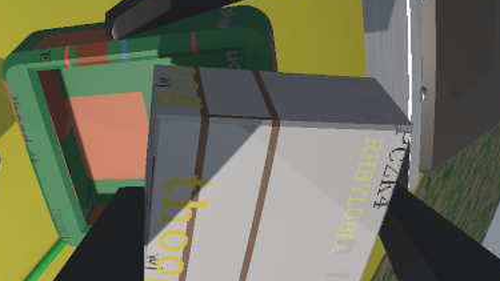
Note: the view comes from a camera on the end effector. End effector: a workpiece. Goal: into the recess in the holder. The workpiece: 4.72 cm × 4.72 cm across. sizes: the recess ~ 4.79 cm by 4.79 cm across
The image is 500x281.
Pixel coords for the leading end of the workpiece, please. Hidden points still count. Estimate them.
(251, 166)
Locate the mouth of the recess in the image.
(151, 153)
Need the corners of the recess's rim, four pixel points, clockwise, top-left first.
(34, 73), (236, 53), (260, 225), (84, 228)
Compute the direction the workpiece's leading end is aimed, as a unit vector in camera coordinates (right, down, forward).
[0.03, -0.38, 0.92]
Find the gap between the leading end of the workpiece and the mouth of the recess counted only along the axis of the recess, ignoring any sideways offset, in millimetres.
7 mm
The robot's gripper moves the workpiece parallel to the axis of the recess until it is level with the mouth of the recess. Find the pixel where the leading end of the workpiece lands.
(253, 150)
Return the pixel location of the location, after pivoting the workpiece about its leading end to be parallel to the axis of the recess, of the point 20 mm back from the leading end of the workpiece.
(244, 226)
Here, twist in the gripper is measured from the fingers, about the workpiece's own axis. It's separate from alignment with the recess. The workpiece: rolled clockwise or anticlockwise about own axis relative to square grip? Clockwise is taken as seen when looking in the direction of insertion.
Clockwise
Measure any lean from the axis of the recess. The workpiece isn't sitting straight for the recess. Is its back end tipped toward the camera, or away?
Toward
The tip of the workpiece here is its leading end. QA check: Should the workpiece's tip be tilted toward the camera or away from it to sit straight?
The tip should be tilted 5° toward the camera.
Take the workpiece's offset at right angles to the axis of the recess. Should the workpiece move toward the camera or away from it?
away
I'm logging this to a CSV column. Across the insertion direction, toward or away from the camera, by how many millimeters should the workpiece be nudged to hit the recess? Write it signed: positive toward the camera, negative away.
-8
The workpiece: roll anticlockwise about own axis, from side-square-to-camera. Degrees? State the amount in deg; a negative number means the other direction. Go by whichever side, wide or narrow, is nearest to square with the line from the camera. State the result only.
-23
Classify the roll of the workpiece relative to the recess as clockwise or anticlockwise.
Clockwise
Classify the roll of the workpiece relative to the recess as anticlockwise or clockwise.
Clockwise
